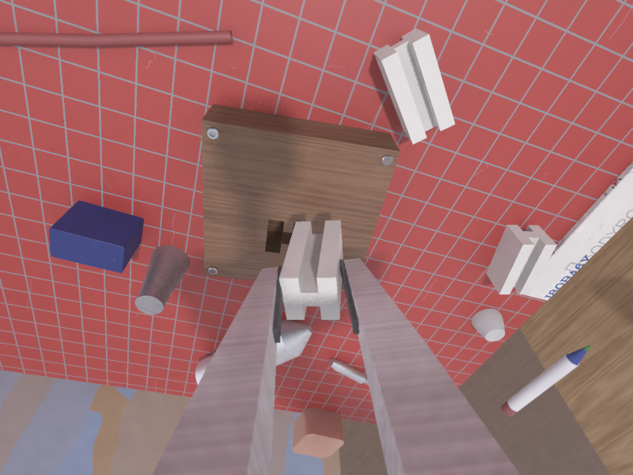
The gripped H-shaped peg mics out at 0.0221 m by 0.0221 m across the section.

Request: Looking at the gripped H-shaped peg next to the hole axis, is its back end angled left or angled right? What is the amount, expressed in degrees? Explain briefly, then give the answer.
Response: Tip at (320, 240)
30 mm back along its center line: (313, 277)
If it were straight, that would be at (322, 281)
The difference has a component of 8.6 px left
At about 2.3 px/mm, that's 8.6 / 2.3 = 3.7 mm
Its back end leans asin(3.7 / 30) = 7° that way, so its tip points right
Final answer: 7 degrees left

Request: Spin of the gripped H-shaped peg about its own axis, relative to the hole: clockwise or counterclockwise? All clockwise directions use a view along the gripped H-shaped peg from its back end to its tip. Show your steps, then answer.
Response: Across its tip, its midline runs from (298, 240) to (341, 239)
Matched to the hole, that would run from (298, 235) to (341, 244)
So it's rolled about 15° counterclockwise
Final answer: counterclockwise

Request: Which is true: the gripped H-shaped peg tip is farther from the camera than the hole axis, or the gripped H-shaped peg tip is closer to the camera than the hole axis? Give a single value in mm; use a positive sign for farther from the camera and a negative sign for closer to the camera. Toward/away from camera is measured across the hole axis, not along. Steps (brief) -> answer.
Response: Tip at (320, 240), hole at (286, 238)
Gap along the axis ≈ 26.5 mm
Pushed straight in, it lands at (318, 212)
Its miss has a component of 26.7 px closer to the camera
Scale that way ≈ 1.43 px/mm
Offset = 26.7 / 1.43 = 18.7 mm
Final answer: -18.7

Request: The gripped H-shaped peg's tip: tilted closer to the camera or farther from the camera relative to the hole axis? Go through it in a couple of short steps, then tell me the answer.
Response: If it were straight, the gripped H-shaped peg would be seen about 37° from end-on
It's seen about 33° from end-on
Its back end leans 37 - 33 = 4° closer to the camera, so its tip points farther from the camera
Final answer: farther

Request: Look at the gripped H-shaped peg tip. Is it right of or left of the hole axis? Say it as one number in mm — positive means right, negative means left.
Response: 18.2
